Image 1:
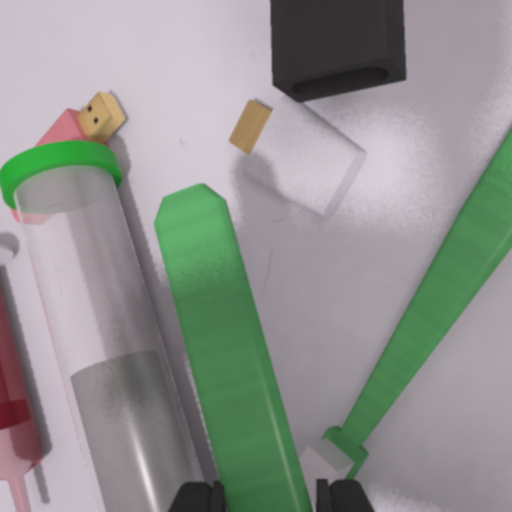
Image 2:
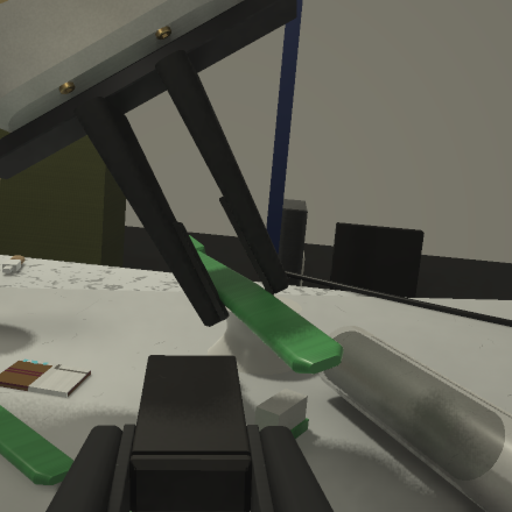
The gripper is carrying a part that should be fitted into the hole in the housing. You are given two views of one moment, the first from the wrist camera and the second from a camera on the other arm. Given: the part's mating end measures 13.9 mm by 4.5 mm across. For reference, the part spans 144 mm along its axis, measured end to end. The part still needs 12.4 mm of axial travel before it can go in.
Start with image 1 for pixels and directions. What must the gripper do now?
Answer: Swing the part's tail end 14° left and 6° away from the camera, pivoting on its leading end. Roll it 13° counterclockwise, as seen from its tail end. Move the part 25.8 mm right and 18.4 mm toward the camera. Then slide it straight in.

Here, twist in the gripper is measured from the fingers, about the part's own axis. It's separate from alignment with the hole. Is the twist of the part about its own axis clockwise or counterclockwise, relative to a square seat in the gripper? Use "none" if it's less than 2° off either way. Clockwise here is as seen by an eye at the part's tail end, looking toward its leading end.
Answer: counterclockwise

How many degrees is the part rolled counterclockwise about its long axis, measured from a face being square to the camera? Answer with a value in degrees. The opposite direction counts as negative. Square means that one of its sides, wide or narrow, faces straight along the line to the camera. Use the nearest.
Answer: 19
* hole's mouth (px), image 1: (339, 82)
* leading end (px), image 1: (184, 191)
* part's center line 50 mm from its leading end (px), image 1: (259, 472)
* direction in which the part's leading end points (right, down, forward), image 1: [-0.28, -0.95, 0.17]
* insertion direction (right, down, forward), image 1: [-0.03, -1.00, 0.08]
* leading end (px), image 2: (325, 364)
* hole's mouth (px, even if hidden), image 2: (191, 375)
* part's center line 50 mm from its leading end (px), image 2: (251, 302)
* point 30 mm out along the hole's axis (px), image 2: (192, 324)
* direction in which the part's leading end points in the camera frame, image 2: [0.28, 0.18, -0.94]
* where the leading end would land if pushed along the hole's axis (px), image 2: (337, 389)
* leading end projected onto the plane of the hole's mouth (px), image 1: (183, 123)
